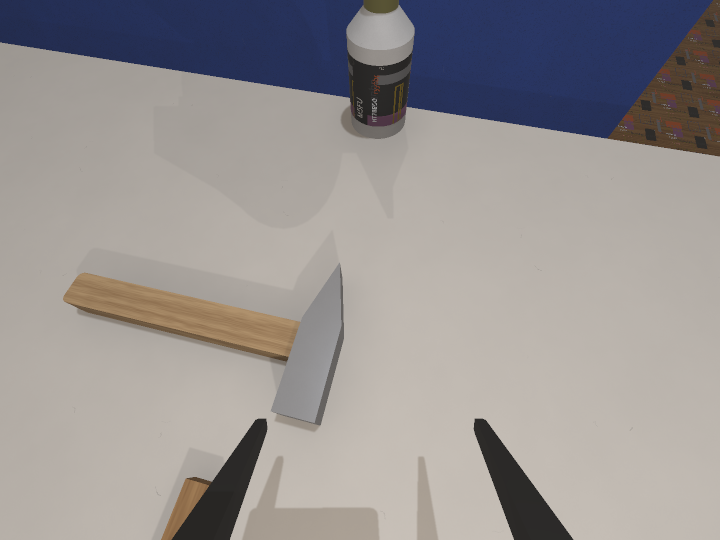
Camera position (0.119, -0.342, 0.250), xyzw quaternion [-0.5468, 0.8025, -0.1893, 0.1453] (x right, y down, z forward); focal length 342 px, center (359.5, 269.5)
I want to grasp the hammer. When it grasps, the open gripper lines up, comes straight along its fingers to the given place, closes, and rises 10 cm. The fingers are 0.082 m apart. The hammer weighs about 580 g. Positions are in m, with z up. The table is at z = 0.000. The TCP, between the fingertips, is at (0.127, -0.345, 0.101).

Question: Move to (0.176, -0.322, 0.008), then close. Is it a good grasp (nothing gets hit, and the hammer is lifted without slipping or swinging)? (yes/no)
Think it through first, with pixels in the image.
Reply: Open fingertips: (254, 374) and (372, 374)
Their height above the table: 0.008 m
Way in: clear.
The fingers overlap it by 0.031 m from their tips.
Width at the pads: 0.033 m
Once gripped, the pads press on it head-on.
Weight: about 580 g
Center of mass: (302, 348)
The pads can hold that.
Answer: yes
